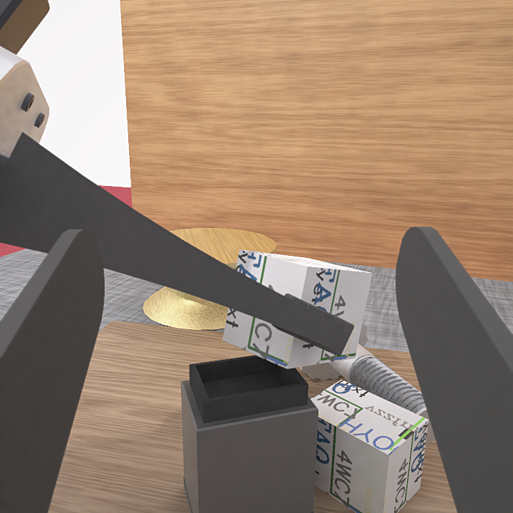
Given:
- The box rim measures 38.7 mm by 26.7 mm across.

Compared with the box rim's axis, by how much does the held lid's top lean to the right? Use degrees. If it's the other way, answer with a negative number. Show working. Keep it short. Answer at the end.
Lower end at (290, 349)
30 mm back along its center line: (305, 272)
If it were straight, that would be at (293, 274)
The difference has a component of 13.7 px to the right
At about 2.73 px/mm, that's 13.7 / 2.73 = 5.0 mm
Its top leans asin(5.0 / 30) = 10° that way, so its lower end points to the left
Answer: 10

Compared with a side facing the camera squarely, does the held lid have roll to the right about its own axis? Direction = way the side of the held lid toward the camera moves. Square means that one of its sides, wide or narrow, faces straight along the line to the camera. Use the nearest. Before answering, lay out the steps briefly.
Across its lower end, its midline runs from (260, 337) to (324, 363)
Square to the camera, that would run from (250, 341) to (331, 358)
So it's rolled about 36° to the left
Answer: no

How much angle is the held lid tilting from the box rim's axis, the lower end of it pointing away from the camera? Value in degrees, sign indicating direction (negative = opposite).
-13

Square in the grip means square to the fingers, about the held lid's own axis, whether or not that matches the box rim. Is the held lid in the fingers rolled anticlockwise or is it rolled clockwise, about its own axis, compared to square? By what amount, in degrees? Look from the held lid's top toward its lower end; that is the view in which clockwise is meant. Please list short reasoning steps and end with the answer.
Across its lower end, its midline runs from (260, 337) to (324, 363)
Square in the fingers, that would run from (275, 338) to (308, 363)
So it's rolled about 28° anticlockwise
Answer: 28° anticlockwise

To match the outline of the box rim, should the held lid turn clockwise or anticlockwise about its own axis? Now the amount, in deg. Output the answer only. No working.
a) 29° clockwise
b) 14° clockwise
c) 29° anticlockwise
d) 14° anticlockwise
a

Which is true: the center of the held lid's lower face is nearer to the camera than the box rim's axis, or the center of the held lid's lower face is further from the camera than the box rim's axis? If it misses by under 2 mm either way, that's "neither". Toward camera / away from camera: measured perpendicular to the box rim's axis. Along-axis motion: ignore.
further

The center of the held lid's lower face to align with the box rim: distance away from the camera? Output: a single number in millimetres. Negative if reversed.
-4.7

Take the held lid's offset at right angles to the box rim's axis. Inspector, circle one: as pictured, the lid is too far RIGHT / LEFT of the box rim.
Right
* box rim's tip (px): (246, 374)
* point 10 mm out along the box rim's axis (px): (246, 349)
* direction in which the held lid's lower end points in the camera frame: [-0.19, 0.98, 0.06]
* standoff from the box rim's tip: 8.1 mm
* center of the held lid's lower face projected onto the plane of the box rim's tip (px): (290, 369)
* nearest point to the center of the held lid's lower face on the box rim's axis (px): (246, 354)
